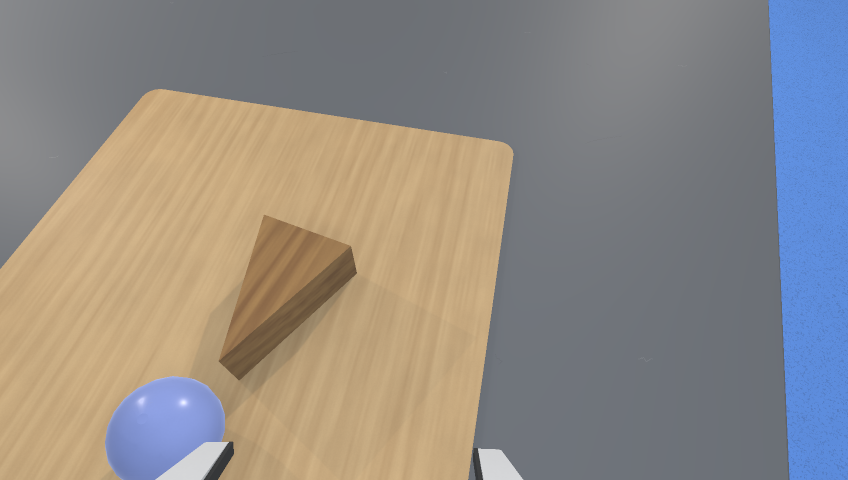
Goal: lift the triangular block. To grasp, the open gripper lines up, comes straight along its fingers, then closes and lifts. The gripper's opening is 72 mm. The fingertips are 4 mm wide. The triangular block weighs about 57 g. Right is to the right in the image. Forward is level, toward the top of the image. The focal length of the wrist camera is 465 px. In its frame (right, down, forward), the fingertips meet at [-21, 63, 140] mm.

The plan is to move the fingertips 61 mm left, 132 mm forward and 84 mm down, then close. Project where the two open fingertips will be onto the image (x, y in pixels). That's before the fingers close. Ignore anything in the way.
[228, 237] and [346, 240]

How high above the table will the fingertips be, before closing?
37 mm

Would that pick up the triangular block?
No.

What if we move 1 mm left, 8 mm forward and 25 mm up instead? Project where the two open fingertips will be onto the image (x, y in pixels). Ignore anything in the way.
[207, 397] and [477, 404]

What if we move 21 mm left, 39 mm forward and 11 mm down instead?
[210, 338] and [406, 343]

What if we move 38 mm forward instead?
[258, 328] and [466, 334]
